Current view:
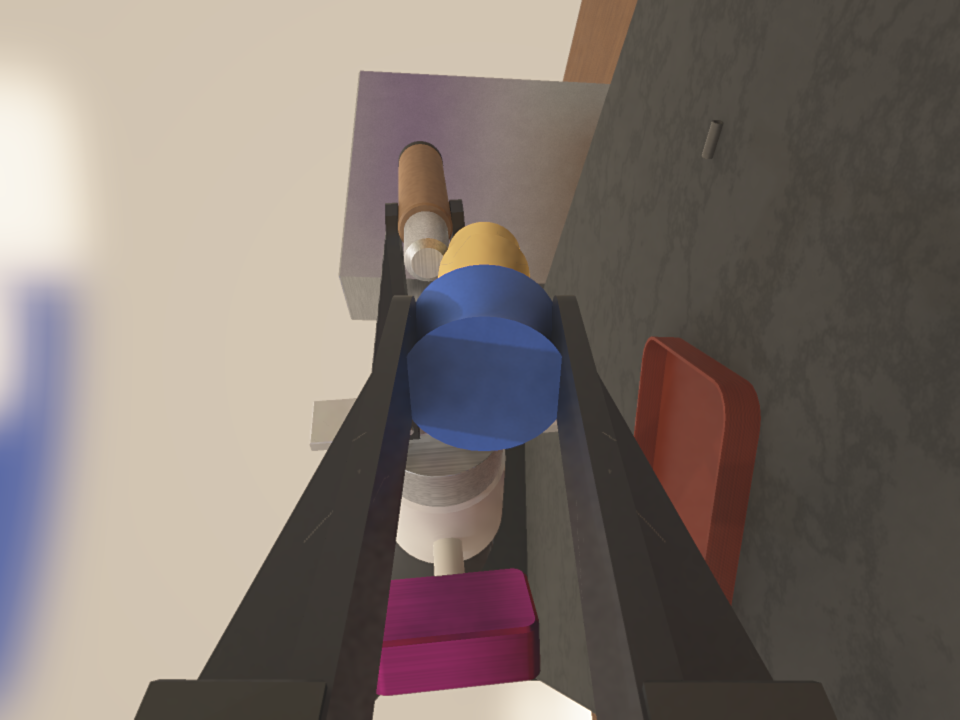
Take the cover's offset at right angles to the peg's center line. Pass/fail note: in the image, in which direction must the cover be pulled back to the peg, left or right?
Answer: Left

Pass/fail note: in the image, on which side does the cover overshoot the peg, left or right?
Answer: Right

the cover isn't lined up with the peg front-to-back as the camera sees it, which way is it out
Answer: forward, toward the camera

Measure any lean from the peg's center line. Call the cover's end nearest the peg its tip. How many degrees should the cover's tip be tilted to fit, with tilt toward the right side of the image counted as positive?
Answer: -6°

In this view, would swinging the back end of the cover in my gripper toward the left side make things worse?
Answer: Yes
